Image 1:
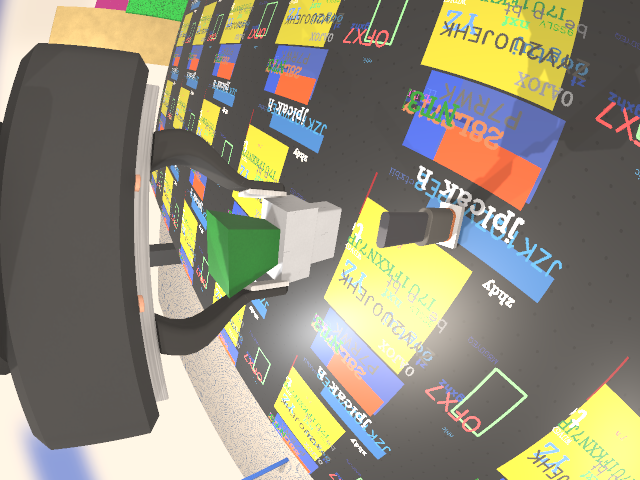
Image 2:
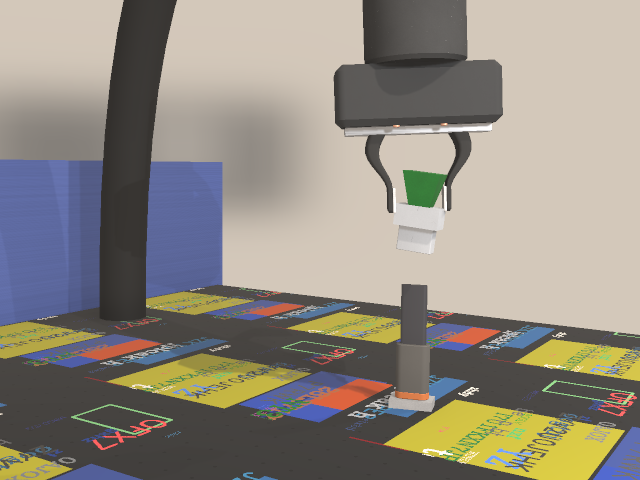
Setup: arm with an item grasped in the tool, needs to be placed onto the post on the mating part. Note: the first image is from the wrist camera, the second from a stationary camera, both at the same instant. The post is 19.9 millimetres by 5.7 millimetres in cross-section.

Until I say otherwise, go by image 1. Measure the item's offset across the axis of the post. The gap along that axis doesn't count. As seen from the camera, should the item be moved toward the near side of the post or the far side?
near

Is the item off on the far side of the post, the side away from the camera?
Yes

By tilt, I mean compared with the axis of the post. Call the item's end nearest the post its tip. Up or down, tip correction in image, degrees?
Down 6°

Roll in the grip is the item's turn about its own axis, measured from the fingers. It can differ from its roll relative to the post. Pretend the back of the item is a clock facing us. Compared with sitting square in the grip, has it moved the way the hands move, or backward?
It has moved the way the hands move, 24°.

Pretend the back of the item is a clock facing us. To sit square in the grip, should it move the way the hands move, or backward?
It should move backward, 24°.

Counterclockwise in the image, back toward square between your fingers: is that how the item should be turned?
Yes

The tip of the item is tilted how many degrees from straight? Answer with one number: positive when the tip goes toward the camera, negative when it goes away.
+2°

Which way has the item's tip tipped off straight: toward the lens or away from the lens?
Toward the lens, by 2°.

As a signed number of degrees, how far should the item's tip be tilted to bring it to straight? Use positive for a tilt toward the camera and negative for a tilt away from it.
-2°

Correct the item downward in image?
Yes

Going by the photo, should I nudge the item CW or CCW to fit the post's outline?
Nudge it 7° CCW.
